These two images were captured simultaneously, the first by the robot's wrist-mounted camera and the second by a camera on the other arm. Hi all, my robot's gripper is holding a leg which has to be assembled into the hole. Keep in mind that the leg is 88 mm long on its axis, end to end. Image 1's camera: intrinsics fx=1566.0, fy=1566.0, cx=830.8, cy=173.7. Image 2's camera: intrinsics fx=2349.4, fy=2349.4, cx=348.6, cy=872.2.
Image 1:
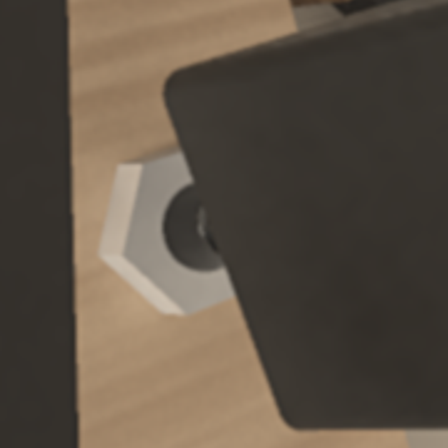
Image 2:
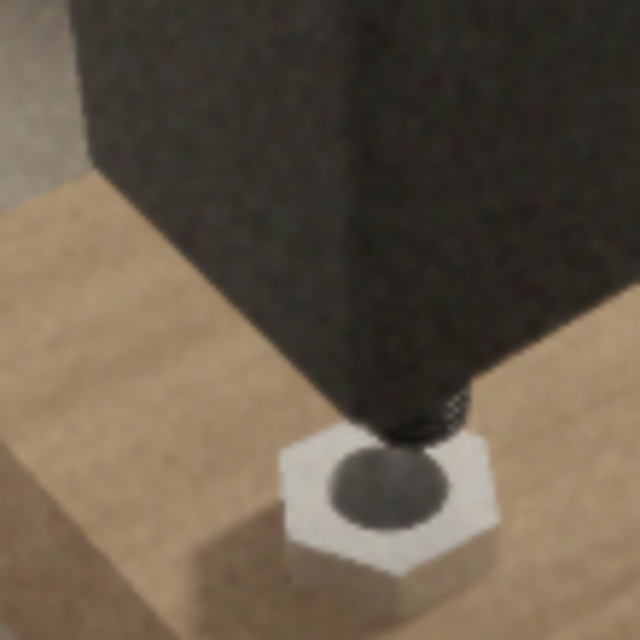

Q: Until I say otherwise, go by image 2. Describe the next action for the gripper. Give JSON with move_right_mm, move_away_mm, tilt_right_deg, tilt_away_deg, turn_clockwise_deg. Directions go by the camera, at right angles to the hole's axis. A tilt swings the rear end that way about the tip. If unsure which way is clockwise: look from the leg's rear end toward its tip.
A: {"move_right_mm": -1.8, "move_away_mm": 0.3, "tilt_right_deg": 0, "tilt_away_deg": 6, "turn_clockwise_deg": 0}
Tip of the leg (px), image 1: (233, 218)
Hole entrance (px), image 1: (206, 226)
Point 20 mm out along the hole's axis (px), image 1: (325, 229)
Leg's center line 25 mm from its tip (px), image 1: (402, 194)
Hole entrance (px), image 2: (387, 487)
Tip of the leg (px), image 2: (413, 410)
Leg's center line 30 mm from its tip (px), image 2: (416, 62)
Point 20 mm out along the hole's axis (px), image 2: (386, 265)
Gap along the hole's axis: 7.7 mm
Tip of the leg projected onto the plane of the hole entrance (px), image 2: (412, 490)
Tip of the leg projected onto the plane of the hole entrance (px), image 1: (190, 217)
